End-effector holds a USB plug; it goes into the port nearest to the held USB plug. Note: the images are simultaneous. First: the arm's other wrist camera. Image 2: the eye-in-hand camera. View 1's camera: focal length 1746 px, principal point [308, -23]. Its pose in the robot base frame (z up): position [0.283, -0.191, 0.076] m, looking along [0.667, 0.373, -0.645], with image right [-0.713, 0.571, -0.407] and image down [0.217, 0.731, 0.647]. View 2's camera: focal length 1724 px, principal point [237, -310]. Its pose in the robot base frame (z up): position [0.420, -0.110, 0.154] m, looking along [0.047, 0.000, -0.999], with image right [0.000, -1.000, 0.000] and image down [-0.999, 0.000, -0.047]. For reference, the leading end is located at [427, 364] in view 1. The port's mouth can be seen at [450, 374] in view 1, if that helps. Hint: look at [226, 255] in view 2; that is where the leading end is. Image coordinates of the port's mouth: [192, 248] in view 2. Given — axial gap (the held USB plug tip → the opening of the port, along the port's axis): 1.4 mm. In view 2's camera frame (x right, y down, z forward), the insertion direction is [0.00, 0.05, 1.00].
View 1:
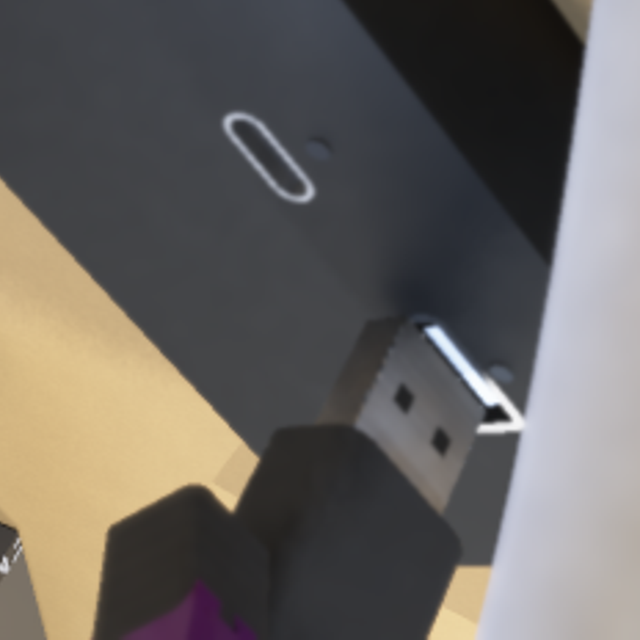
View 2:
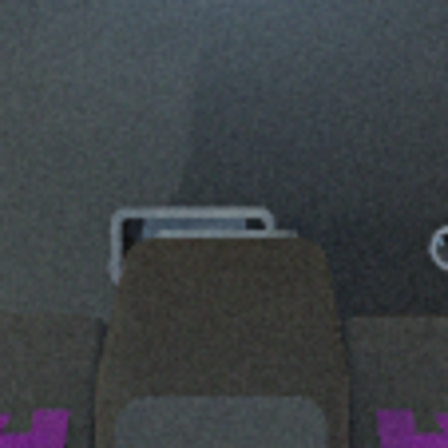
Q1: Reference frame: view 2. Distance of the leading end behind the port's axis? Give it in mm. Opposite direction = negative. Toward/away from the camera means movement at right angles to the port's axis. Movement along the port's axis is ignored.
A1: 0.1
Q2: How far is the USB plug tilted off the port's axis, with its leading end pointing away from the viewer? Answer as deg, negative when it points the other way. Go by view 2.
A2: 0
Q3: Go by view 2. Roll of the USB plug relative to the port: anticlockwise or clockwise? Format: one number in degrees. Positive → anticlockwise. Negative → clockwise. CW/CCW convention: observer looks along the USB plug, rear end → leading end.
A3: 0
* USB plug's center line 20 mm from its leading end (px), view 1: [328, 578]
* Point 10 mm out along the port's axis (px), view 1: [405, 475]
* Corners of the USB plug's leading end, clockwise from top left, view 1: [365, 318], [407, 313], [488, 410], [446, 413]
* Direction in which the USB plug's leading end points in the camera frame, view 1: [0.41, -0.65, 0.65]
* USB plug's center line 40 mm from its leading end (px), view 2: [222, 430]
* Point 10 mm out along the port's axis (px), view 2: [189, 281]
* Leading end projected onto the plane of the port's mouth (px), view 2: [226, 251]
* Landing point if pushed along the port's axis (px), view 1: [433, 350]
